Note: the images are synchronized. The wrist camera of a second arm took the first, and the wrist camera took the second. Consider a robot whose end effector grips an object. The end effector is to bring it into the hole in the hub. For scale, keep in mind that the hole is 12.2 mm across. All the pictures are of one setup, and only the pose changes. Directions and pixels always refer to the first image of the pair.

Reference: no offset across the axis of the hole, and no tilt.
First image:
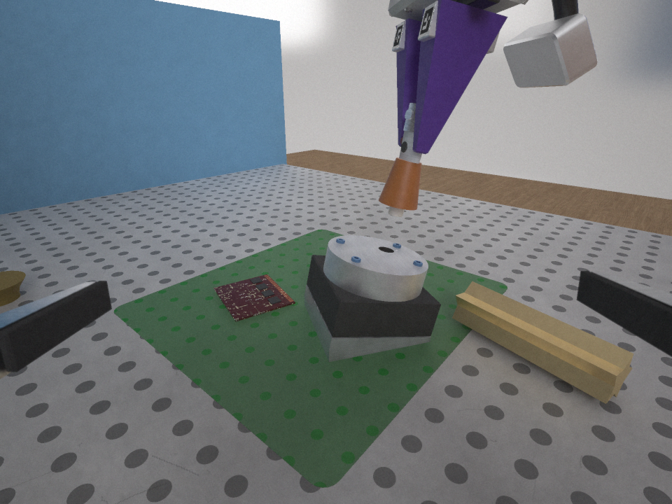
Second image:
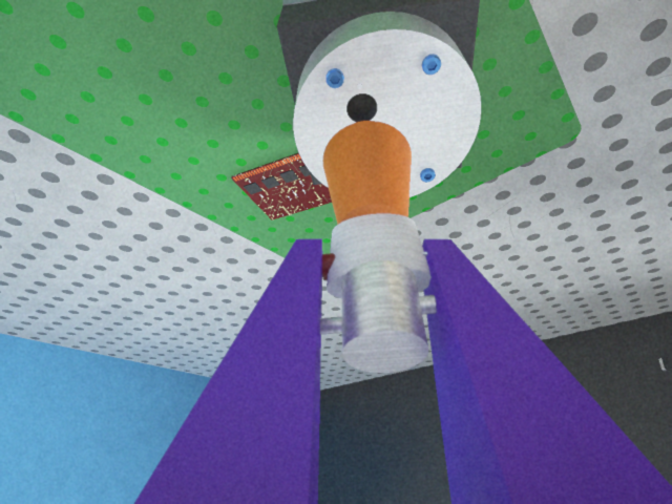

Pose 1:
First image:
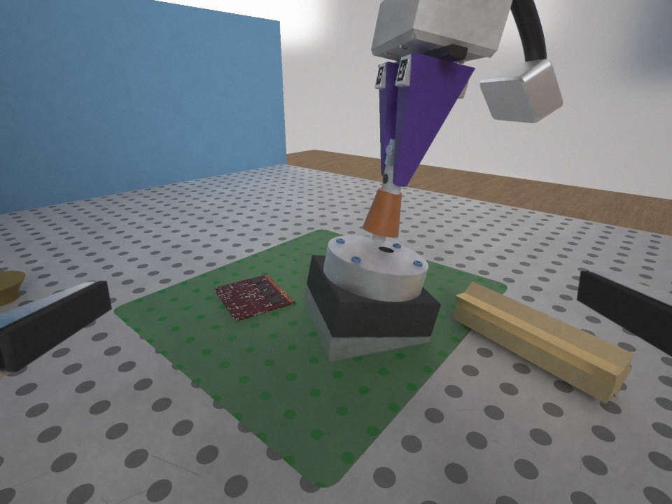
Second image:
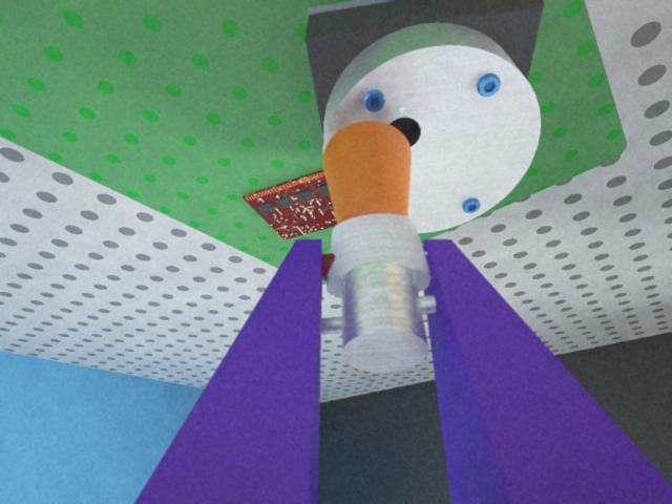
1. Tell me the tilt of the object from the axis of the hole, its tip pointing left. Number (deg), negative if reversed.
0
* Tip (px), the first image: (378, 240)
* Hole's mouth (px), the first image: (386, 249)
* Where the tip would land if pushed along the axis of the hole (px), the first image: (377, 243)
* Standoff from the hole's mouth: 3 mm

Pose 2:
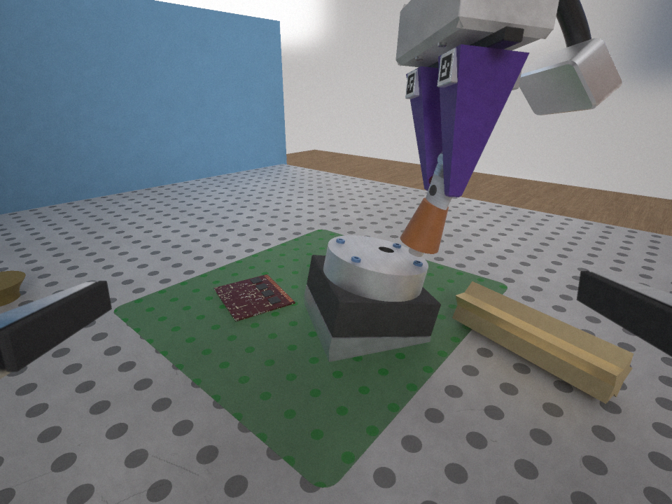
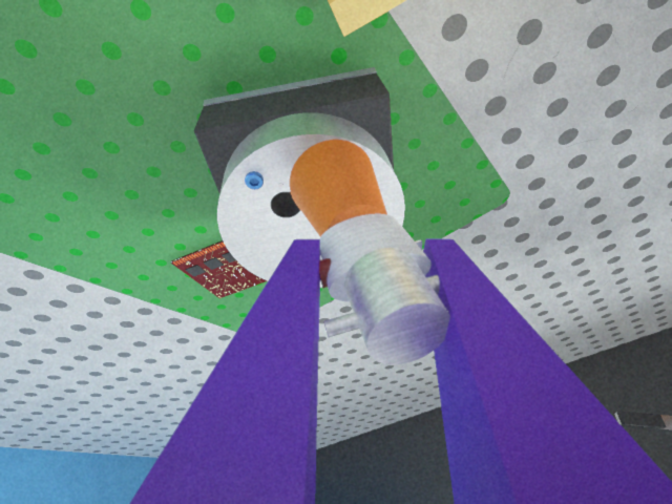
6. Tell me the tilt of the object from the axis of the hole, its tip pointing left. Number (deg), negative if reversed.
6
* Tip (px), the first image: (415, 253)
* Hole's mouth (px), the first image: (386, 249)
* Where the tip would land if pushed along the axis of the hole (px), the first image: (413, 260)
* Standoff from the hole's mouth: 6 mm

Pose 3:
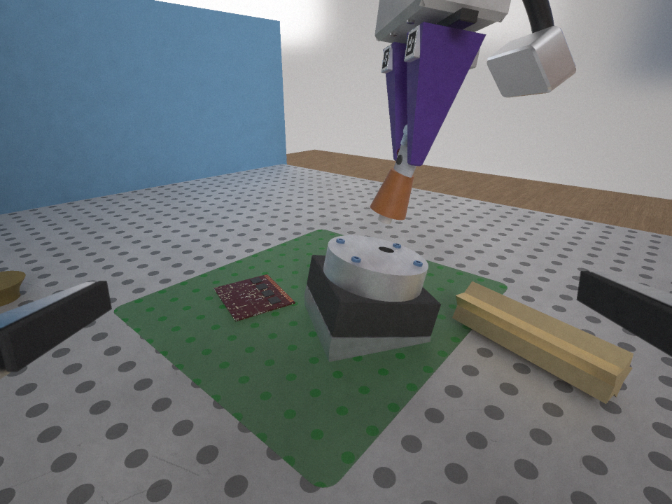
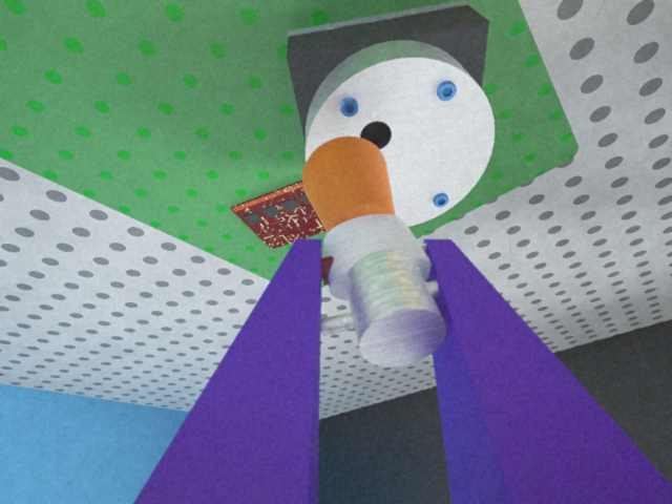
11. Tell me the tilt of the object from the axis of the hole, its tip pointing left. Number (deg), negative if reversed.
7
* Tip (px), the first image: (384, 221)
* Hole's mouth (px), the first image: (386, 249)
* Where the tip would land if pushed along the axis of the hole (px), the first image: (378, 242)
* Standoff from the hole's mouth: 18 mm

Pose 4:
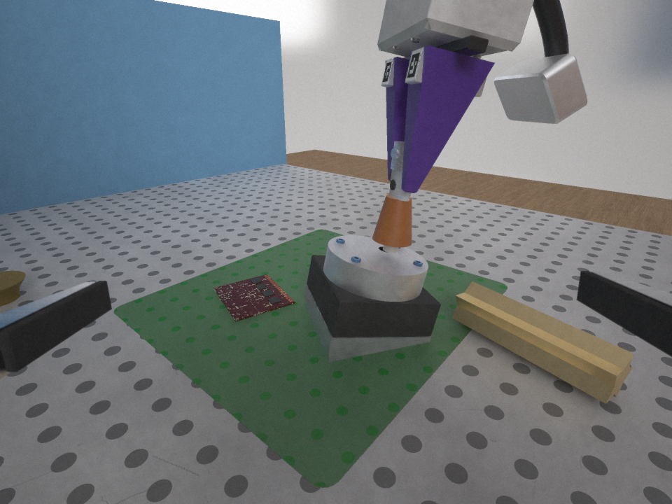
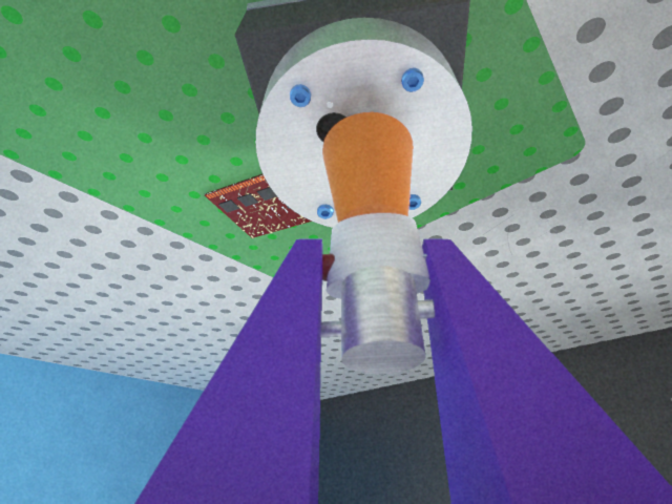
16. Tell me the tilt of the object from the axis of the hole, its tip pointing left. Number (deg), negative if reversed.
-5
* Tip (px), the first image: (390, 250)
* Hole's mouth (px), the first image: (386, 249)
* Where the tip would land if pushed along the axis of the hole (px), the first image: (389, 254)
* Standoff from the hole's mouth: 3 mm

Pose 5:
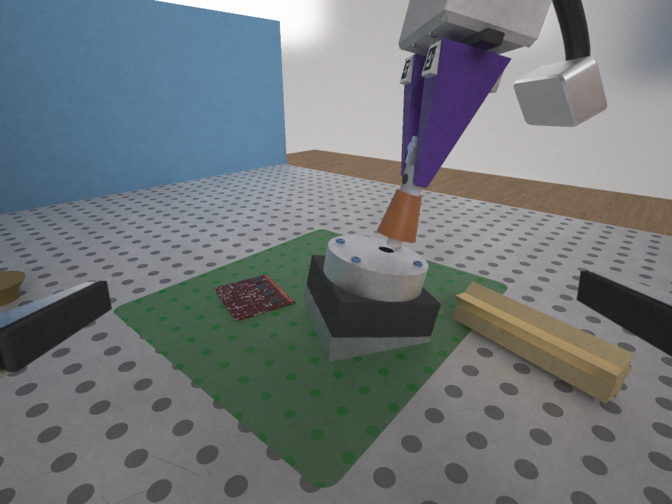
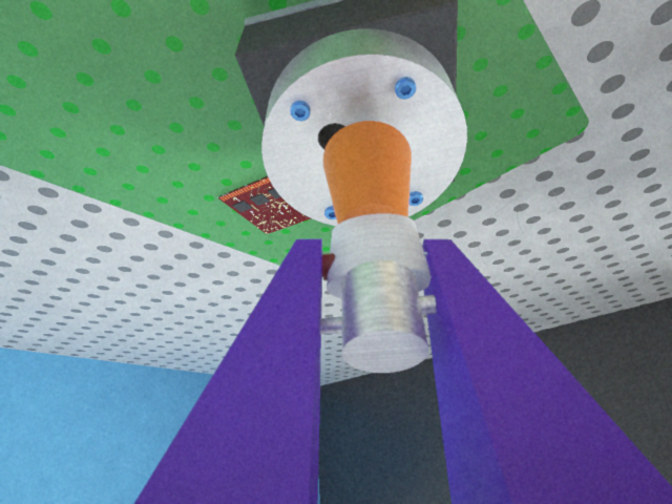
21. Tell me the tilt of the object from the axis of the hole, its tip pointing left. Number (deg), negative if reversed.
2
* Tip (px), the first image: (393, 245)
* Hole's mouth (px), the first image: (386, 249)
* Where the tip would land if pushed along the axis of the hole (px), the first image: (390, 254)
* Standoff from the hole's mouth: 8 mm
